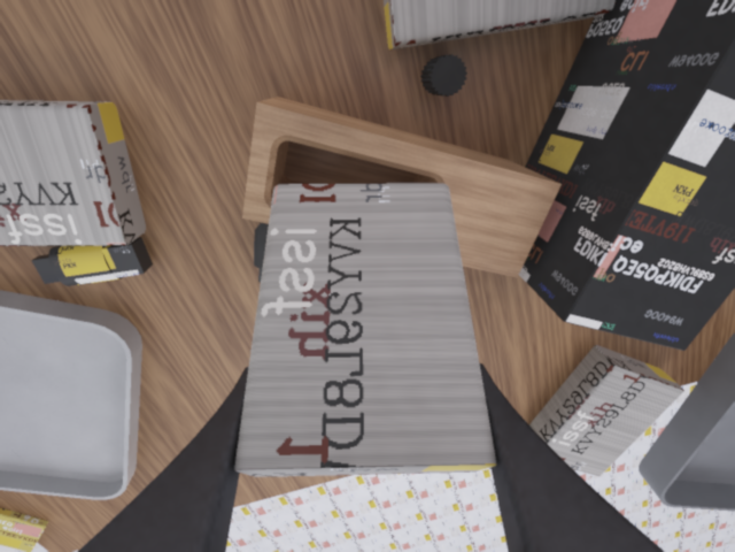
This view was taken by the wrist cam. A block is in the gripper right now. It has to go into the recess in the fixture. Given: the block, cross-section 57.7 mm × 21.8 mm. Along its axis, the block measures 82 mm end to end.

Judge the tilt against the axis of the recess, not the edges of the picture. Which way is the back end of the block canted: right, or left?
It's canted left.

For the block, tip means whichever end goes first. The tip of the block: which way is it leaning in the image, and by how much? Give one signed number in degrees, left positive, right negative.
-7.4°

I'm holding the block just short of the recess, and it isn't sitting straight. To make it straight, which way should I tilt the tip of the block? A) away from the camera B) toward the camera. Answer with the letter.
A

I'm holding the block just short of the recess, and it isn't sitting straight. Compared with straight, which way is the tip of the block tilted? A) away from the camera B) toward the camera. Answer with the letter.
B

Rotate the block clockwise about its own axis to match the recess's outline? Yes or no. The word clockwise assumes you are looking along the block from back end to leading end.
yes

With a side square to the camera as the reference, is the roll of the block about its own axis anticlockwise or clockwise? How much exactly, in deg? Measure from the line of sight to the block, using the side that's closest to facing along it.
clockwise, 0.6 degrees

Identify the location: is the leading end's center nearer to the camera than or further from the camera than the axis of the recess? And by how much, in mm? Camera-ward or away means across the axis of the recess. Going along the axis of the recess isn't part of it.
further, 3.1 mm

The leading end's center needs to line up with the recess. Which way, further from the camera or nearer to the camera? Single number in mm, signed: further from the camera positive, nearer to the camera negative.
-3.1

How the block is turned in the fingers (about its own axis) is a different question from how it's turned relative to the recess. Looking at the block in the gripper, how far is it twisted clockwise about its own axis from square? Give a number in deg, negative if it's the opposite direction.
0.5

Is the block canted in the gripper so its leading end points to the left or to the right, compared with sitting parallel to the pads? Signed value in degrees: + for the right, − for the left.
-0.2
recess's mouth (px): (355, 192)
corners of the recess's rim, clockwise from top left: (278, 139), (442, 180), (422, 239), (268, 204)
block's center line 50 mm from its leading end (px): (364, 342)
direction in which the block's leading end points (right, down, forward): [-0.02, -0.86, 0.51]
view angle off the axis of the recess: 14.6 degrees

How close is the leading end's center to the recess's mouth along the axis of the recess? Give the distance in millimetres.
Hard to tell from nearly end-on: roughly 4 to 19 mm. A side view would settle it.
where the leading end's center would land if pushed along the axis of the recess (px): (360, 200)
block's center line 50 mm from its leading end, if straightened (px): (374, 267)
